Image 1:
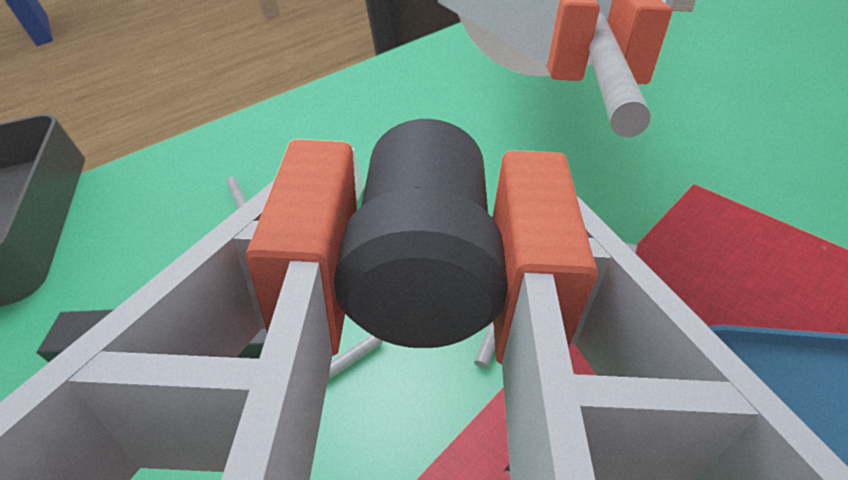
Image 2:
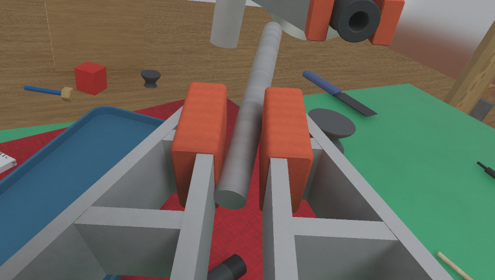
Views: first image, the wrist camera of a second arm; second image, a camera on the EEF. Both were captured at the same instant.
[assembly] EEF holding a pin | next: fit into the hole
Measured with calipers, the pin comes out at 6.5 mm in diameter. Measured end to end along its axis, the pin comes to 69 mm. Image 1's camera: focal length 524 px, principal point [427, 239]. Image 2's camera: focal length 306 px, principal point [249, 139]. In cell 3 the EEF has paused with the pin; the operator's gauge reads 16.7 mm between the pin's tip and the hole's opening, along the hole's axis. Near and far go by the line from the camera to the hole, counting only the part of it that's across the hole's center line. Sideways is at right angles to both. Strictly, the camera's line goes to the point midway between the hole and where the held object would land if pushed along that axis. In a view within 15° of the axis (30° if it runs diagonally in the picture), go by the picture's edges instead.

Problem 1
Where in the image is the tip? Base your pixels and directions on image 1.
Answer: [630, 119]
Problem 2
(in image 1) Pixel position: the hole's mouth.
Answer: [427, 167]
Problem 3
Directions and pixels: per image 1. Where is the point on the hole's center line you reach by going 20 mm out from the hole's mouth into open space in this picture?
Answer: [430, 99]
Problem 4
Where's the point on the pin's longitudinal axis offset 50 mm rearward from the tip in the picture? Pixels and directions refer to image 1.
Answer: [601, 42]
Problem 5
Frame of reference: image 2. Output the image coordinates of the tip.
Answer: [272, 31]
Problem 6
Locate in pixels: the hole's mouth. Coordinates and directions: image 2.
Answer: [358, 22]
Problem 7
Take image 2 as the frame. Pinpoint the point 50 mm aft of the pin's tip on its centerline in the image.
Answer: [247, 130]
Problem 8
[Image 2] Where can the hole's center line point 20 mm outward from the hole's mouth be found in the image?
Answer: [374, 40]
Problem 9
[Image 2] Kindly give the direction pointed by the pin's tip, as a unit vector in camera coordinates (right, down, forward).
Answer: [0.17, -0.71, 0.68]
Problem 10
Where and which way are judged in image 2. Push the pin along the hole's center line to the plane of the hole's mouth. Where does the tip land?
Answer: [271, 16]
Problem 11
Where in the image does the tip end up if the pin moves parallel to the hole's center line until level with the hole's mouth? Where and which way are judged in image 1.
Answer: [658, 179]
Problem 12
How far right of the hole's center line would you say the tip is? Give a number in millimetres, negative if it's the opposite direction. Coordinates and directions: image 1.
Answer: 32.1
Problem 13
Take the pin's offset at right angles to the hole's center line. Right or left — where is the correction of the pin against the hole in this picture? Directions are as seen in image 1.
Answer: Left
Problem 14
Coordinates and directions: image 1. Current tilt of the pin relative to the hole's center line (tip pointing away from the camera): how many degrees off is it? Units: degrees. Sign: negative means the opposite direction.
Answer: -11
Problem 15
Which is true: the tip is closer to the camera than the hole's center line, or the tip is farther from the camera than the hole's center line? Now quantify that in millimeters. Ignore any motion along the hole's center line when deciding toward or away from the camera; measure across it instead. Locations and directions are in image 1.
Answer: Farther, 12.1 mm
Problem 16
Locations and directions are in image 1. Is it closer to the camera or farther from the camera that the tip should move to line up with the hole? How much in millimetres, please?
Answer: Closer, 12.1 mm
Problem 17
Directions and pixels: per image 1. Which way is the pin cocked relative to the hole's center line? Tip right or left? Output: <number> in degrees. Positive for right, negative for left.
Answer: -5
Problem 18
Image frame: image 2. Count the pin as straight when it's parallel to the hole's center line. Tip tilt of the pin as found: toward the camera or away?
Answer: As found, the tip is tilted 2° toward the camera.
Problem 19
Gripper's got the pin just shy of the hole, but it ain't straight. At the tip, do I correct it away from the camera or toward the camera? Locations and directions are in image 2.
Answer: Away
